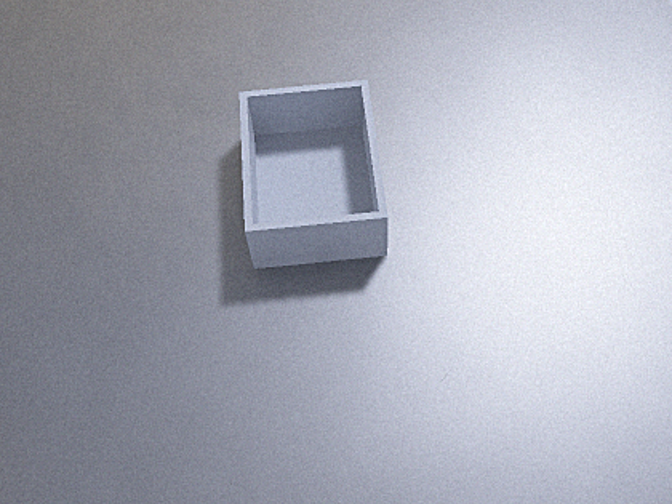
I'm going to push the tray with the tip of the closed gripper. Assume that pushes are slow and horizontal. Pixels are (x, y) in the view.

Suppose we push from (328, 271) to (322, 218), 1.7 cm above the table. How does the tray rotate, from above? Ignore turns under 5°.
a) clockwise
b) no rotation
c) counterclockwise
b
